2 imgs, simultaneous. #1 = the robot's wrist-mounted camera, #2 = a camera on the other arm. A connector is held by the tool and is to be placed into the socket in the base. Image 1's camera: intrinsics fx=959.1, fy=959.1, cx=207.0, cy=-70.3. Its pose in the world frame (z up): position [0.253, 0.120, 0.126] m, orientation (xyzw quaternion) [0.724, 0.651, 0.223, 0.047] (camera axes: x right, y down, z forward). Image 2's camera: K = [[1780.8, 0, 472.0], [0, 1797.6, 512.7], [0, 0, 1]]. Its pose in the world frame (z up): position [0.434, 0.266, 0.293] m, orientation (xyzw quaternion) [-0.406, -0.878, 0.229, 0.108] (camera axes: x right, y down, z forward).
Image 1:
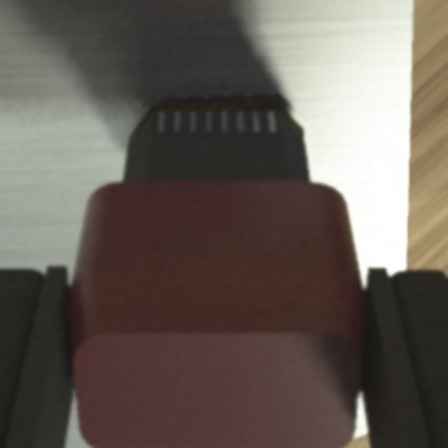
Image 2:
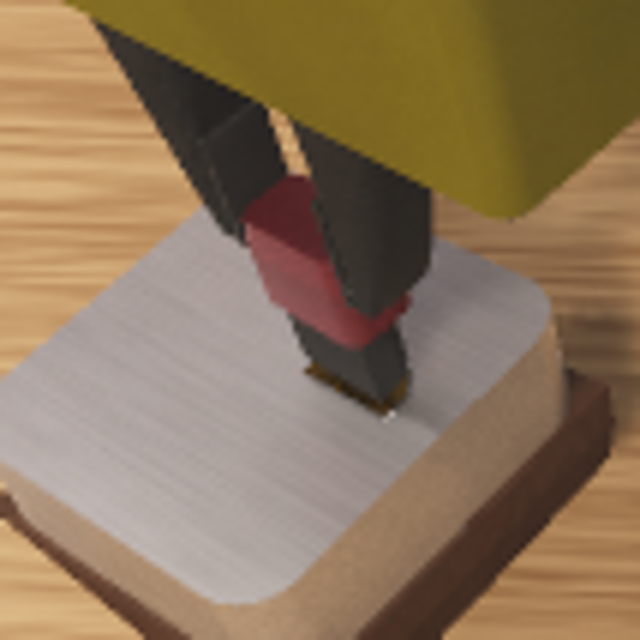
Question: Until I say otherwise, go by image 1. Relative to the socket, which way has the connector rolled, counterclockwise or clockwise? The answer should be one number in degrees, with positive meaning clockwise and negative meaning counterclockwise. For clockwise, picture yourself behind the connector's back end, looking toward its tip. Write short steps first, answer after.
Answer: Across its tip, its midline runs from [128, 148] to [305, 148]
Matched to the socket, that would run from [128, 152] to [305, 144]
So it's rolled about 3° clockwise
Final answer: 3

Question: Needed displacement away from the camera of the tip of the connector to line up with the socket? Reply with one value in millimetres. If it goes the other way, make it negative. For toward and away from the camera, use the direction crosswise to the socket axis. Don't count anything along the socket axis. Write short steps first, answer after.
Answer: Image 1: tip at [216, 148], socket at [216, 141]
Image 2: tip at [361, 361], socket at [362, 375]
Let g be the gap along the axis, d the offset away from image 1's camera, and s the offset to the right in image 1
s ≈ 0.0 mm
In image 1 it looks 0.8 mm out along the axis: 0.57 g + 0.82 d = 0.8
In image 2 it looks 2.2 mm out along the axis: 0.72 g - 0.34 d - 0.6 s = 2.2
Solving: g = 2.6 mm, d = -0.9 mm
Final answer: 0.9

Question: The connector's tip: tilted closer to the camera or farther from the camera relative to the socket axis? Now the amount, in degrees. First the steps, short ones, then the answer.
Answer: If it were straight, the connector would be seen about 35° from end-on
It's seen about 35° from end-on
Its back end leans 35 - 35 = 0°
Final answer: 0 degrees

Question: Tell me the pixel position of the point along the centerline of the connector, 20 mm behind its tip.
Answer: [217, 280]

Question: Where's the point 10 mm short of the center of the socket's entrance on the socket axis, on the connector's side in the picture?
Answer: [216, 198]

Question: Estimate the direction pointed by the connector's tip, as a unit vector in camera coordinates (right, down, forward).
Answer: [0.01, -0.39, 0.92]

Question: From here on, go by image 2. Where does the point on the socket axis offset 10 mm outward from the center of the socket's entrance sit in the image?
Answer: [347, 333]

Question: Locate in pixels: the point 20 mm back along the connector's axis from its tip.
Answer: [331, 275]

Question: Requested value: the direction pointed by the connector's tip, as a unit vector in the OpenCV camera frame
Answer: [0.20, 0.62, 0.76]

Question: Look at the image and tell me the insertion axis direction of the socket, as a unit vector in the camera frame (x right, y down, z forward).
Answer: [0.20, 0.62, 0.76]

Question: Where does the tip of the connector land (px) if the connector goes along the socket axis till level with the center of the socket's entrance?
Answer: [365, 371]

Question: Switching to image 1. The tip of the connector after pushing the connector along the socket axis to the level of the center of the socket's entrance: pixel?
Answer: [216, 134]
